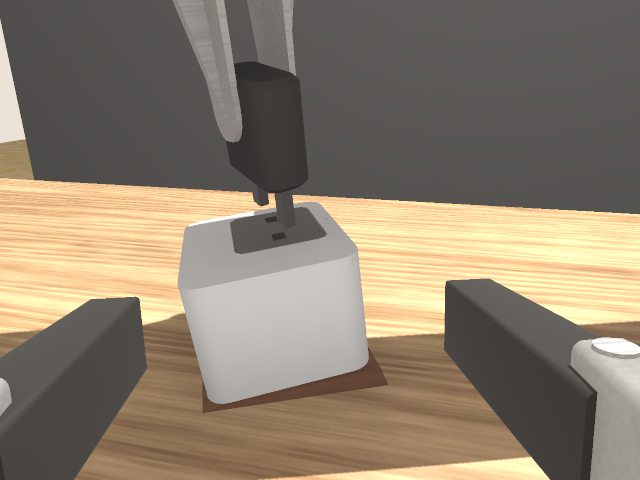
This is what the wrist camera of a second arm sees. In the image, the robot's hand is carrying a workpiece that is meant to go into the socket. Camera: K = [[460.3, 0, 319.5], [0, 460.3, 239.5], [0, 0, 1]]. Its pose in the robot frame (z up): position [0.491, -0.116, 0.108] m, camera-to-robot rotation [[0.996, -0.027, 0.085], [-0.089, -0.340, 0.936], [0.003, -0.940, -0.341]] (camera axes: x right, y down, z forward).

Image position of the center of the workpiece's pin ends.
[273, 213]

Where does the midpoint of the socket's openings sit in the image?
[274, 227]

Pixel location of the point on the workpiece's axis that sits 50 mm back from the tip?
[254, 79]

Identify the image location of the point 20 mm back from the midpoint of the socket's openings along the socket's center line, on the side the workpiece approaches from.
[266, 179]

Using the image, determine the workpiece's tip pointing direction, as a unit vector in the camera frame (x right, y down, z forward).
[0.07, 0.85, 0.52]

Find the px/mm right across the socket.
2.5

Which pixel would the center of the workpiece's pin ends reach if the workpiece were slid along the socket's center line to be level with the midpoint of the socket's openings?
[277, 233]

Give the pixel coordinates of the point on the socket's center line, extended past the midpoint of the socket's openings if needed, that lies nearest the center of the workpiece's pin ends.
[271, 208]

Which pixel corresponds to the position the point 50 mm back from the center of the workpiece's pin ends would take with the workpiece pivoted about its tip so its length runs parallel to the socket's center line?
[250, 76]

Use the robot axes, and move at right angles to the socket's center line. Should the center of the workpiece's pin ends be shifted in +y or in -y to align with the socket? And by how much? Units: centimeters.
+y, 0.7 cm

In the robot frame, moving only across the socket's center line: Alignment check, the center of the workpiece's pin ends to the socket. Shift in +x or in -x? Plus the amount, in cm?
-x, 0.1 cm

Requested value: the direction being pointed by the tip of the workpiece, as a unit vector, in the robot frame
[0.09, 0.20, -0.98]

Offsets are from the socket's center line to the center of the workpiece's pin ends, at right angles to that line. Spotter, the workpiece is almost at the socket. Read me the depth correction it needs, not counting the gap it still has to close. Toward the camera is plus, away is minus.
-7 mm

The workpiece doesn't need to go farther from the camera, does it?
Yes, it does.

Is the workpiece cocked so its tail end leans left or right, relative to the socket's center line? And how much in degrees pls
Right, 1°

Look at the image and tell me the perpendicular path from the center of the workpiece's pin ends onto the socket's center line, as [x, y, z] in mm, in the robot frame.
[-0.9, 7.2, 0.0]

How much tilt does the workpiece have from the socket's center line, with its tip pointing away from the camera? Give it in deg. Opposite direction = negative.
10

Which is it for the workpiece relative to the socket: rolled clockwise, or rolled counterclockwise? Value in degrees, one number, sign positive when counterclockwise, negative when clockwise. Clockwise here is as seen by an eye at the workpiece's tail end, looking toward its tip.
17

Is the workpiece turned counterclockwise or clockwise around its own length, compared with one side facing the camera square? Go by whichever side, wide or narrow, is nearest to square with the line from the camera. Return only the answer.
Counterclockwise
